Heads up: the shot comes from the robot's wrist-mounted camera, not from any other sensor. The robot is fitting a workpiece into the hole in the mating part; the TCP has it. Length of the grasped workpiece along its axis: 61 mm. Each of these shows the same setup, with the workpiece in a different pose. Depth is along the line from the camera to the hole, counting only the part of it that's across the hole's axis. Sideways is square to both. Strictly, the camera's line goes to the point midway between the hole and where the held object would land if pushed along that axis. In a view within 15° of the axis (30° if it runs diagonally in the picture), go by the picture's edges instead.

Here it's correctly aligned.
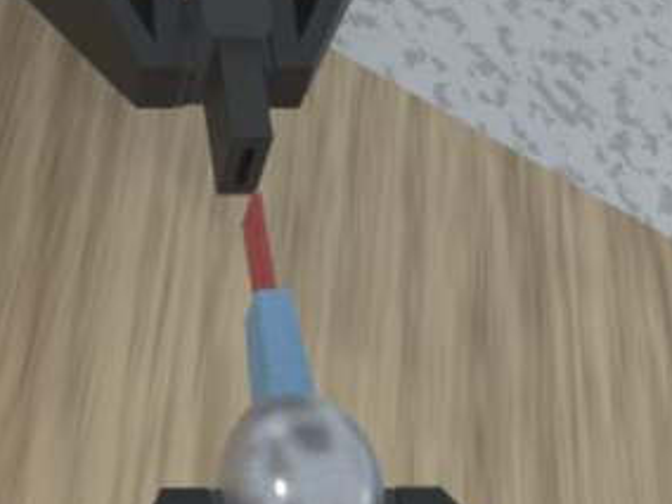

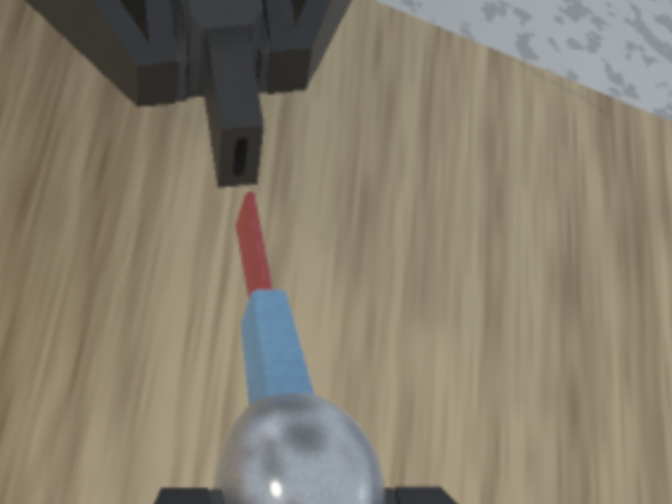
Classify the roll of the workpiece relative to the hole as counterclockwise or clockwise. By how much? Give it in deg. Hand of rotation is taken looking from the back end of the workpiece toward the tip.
clockwise, 8.1°

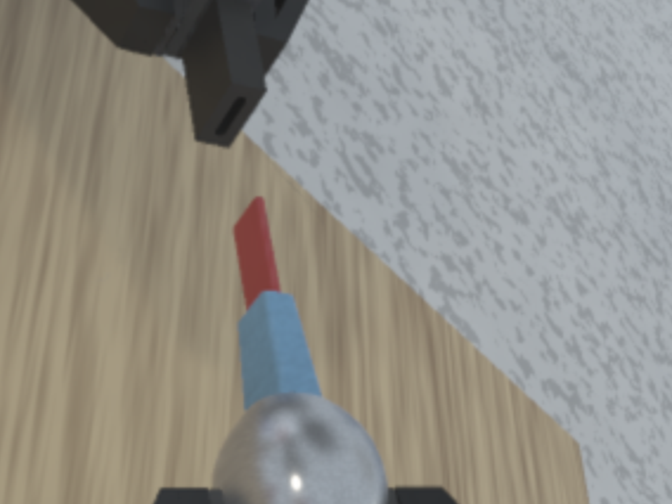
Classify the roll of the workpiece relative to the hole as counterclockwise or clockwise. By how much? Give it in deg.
0.0°
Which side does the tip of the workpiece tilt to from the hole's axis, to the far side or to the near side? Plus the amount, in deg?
near side, 0.1°

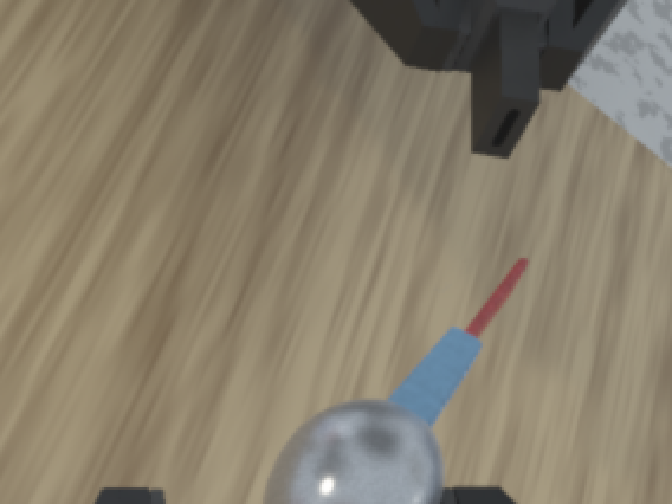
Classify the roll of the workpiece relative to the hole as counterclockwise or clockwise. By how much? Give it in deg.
counterclockwise, 2.4°
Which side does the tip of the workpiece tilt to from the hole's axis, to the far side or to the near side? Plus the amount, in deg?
far side, 12.7°

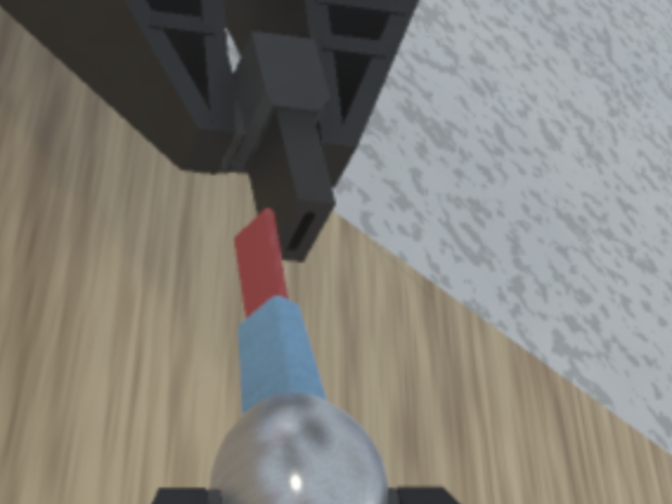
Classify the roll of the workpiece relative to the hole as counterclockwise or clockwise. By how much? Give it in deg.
clockwise, 21.1°

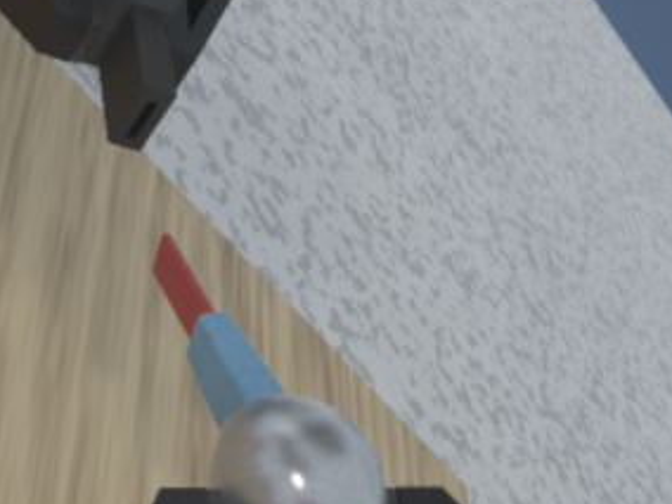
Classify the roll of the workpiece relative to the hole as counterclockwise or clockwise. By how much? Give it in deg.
counterclockwise, 15.1°
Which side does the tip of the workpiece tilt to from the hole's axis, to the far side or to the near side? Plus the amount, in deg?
far side, 2.5°

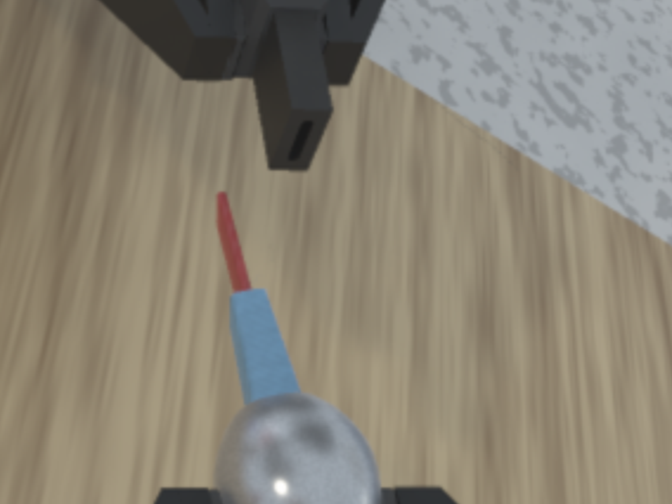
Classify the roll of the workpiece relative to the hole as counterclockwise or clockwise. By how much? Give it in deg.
counterclockwise, 13.3°
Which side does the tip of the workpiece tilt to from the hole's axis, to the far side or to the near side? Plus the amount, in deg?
near side, 2.1°

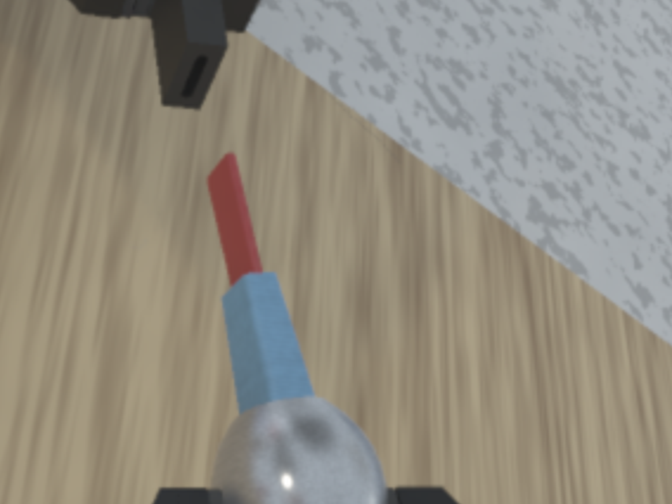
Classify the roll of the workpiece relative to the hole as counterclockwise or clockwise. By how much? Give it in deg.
clockwise, 1.3°
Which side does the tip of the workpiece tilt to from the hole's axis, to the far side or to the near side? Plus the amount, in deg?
near side, 16.3°
